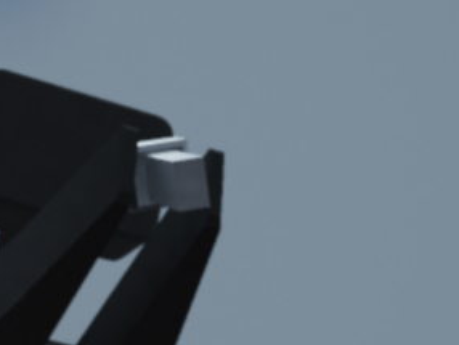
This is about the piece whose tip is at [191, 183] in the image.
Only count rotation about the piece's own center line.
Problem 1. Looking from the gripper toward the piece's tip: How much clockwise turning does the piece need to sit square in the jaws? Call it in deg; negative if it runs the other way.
-22.9
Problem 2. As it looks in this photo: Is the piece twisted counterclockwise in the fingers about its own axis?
Yes
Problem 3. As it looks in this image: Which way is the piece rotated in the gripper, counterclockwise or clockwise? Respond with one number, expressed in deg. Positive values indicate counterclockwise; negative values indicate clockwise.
+22.9
